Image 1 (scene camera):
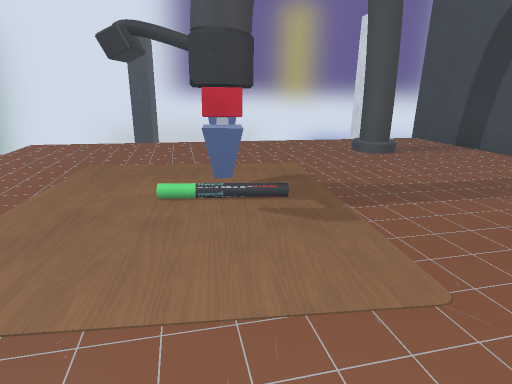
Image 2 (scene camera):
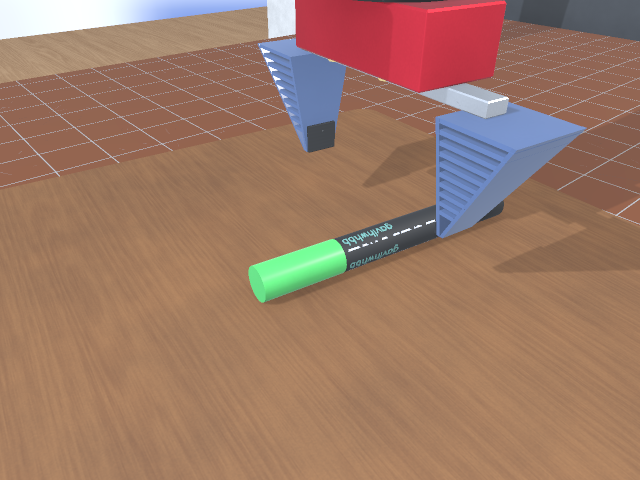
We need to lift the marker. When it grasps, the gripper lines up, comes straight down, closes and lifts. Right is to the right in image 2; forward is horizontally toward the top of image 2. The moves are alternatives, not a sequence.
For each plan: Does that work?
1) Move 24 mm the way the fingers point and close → Yes
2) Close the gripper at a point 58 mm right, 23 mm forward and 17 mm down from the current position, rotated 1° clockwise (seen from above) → No
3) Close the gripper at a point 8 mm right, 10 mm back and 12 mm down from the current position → No
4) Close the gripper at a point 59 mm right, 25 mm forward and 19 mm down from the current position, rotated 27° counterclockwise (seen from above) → No
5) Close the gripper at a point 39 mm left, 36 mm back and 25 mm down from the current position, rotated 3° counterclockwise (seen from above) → Yes
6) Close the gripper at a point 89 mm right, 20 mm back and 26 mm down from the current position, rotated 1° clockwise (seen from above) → No
